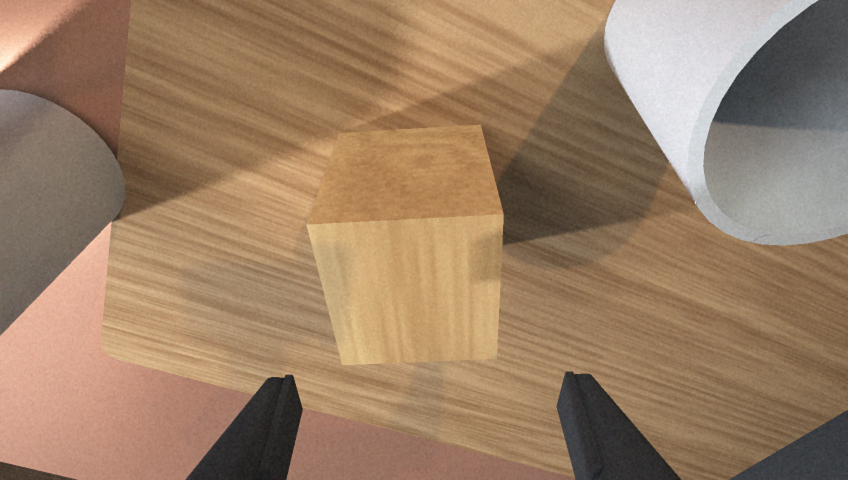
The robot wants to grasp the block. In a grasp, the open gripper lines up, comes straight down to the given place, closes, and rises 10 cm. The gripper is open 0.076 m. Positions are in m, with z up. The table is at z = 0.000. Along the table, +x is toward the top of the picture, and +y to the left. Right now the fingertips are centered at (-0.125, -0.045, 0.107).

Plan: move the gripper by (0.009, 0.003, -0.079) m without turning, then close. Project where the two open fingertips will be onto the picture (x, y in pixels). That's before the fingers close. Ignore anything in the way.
(328, 215) and (510, 213)

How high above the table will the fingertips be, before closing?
0.028 m

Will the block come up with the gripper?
Yes.
